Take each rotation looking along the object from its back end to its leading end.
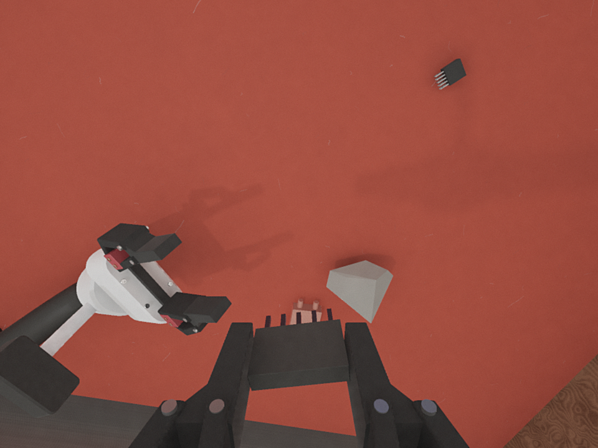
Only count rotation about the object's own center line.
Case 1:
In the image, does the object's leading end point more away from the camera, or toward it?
Away
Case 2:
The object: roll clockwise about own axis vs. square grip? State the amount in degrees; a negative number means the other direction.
-8
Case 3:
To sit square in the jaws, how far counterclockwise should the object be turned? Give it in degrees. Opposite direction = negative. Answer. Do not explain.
-8
